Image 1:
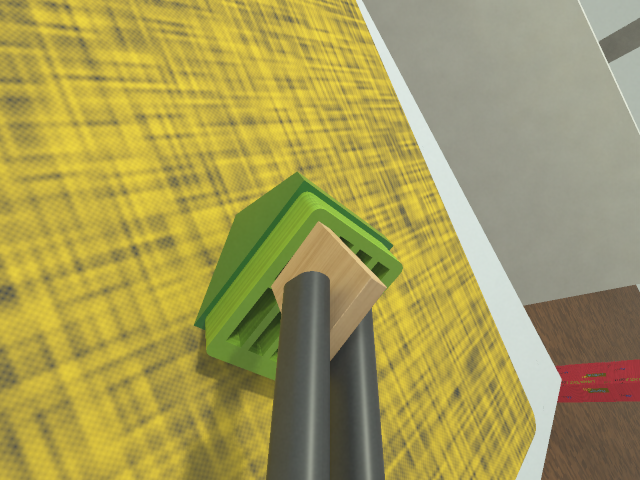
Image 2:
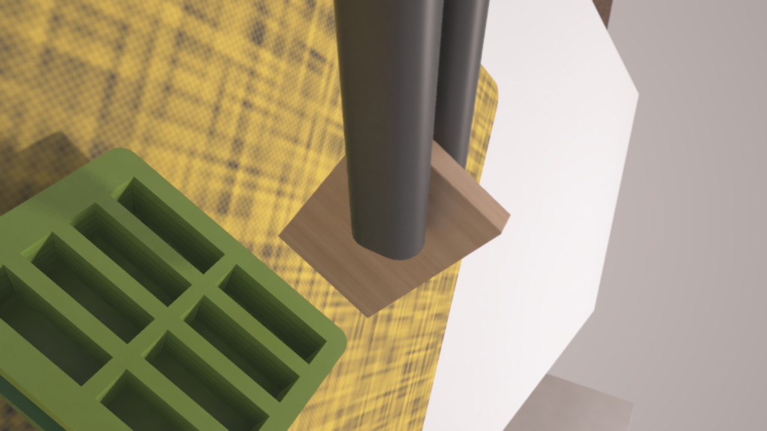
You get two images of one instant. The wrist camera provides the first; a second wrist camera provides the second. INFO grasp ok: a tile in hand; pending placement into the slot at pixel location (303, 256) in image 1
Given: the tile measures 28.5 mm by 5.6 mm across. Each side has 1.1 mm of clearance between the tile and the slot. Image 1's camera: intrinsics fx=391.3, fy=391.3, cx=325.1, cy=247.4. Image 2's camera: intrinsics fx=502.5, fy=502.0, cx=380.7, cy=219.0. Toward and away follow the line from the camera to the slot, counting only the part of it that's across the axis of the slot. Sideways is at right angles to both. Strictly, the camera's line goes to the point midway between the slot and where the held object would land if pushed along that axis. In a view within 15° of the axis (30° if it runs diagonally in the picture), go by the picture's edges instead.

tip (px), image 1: [300, 257]
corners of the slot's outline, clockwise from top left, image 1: [319, 221], [334, 231], [288, 288], [273, 280]
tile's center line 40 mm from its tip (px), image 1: [336, 314]
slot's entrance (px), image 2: [272, 313]
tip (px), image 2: [329, 270]
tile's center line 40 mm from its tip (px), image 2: [425, 186]
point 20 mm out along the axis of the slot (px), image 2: [294, 284]
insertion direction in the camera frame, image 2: [-0.41, 0.47, 0.78]
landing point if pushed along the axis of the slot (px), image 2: [307, 295]
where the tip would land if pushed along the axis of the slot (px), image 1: [290, 236]
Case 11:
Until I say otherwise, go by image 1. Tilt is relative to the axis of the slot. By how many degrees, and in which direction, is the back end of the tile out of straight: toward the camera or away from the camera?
5.4°, toward the camera
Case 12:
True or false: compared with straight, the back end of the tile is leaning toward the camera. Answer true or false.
true
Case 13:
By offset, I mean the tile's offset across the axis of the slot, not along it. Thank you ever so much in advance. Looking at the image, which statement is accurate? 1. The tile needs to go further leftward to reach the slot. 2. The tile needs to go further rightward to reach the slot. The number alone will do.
2
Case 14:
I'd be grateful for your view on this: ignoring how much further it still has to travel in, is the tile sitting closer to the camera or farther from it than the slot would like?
closer
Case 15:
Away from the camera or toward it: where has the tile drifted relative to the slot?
Toward it
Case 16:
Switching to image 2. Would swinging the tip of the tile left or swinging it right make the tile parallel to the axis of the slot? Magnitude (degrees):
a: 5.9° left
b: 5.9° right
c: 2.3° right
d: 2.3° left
b
